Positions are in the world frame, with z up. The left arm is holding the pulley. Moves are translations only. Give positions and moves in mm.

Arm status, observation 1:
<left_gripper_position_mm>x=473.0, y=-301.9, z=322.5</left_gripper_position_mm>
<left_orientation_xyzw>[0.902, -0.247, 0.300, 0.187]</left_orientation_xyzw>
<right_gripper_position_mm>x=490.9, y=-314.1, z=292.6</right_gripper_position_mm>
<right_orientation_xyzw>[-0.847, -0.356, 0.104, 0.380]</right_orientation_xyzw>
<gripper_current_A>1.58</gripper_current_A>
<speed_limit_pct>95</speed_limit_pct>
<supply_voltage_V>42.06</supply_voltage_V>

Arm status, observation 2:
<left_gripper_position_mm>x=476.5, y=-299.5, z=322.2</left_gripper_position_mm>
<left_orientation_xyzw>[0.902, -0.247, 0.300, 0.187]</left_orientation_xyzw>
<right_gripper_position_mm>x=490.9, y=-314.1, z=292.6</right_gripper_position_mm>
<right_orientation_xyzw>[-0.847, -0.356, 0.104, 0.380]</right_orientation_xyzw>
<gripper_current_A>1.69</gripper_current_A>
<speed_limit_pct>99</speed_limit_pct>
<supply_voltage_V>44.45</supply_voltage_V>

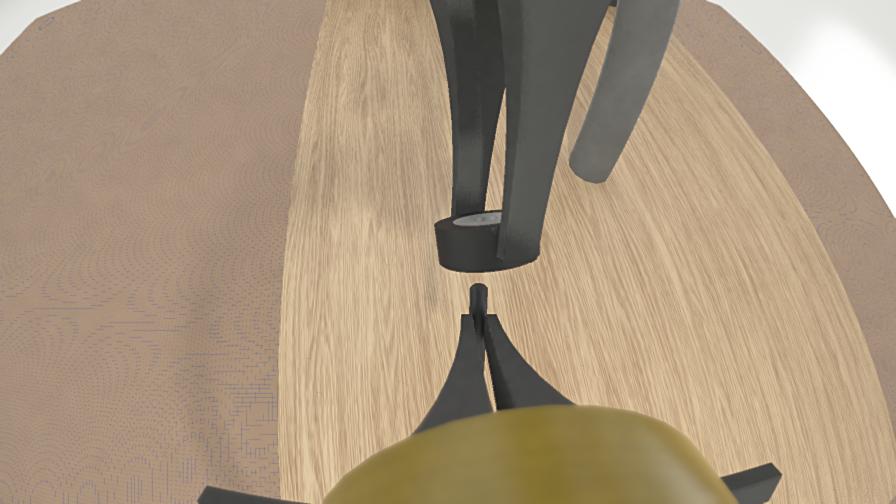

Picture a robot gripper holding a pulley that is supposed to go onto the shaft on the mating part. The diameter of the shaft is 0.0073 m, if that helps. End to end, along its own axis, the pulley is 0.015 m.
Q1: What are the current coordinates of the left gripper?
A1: x=476.5, y=-299.5, z=322.2
